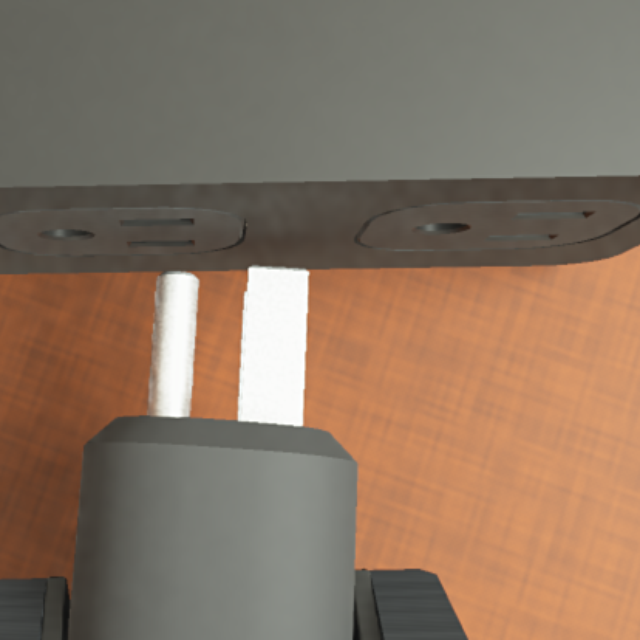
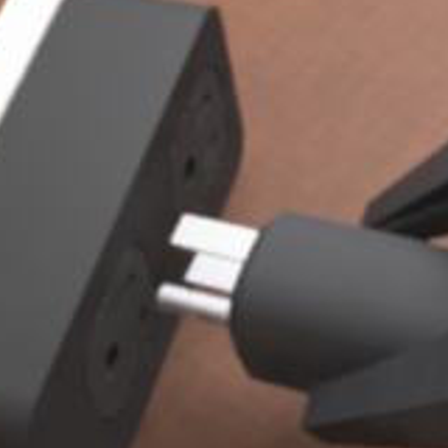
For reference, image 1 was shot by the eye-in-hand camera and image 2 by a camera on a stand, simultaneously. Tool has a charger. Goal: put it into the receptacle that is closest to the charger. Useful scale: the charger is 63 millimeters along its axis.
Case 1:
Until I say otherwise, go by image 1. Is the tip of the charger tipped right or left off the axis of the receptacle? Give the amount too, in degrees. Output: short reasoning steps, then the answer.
Tip at [229, 277]
30 mm back along its center line: [214, 549]
If it were straight, that would be at [234, 549]
The difference has a component of 21.5 px left
At about 9.22 px/mm, that's 21.5 / 9.22 = 2.3 mm
Its rear end leans asin(2.3 / 30) = 4° that way, so its tip points right
Answer: right, 4 degrees

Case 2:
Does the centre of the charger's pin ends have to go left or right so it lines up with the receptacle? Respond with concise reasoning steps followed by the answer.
Tip at [229, 277], receptacle at [115, 234]
Gap along the axis ≈ 6.0 mm
Pushed straight in, it lands at [228, 226]
Its miss has a component of 112.7 px right
Scale that way ≈ 8.58 px/mm
Offset = 112.7 / 8.58 = 13.1 mm
Answer: left

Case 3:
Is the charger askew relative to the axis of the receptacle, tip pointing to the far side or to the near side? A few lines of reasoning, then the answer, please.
Tip at [229, 277]
30 mm back along its center line: [214, 549]
If it were straight, that would be at [234, 549]
The difference has a component of 1.5 px to the near side
At about 0.86 px/mm, that's 1.5 / 0.86 = 1.7 mm
Its rear end leans asin(1.7 / 30) = 3° that way, so its tip points to the far side
Answer: far side

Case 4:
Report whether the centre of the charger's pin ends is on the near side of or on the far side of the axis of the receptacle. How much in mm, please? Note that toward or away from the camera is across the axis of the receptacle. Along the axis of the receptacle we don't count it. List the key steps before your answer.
Image 1: tip at [229, 277], receptacle at [115, 234]
Image 2: tip at [173, 271], receptacle at [123, 333]
Let g be the gap along the axis, d the offset away from image 1's camera, and s the offset to the right in image 1
s ≈ 13.1 mm
In image 1 it looks 5.0 mm out along the axis: 0.98 g + 0.2 d - 0.01 s = 5.0
In image 2 it looks -13.5 mm across the axis (down is positive): 0.46 d - 0.89 s = -13.5
Solving: g = 6.1 mm, d = -4.0 mm
Answer: near side, 4.0 mm

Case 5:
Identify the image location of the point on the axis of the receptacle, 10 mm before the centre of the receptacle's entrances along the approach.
[116, 318]

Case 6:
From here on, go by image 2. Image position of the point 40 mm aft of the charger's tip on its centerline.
[373, 321]

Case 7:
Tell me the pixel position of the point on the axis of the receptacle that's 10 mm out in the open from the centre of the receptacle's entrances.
[173, 344]

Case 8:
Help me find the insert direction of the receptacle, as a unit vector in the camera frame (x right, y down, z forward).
[-0.96, -0.19, 0.18]

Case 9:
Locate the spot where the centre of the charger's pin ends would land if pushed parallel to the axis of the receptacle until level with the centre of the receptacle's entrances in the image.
[143, 264]
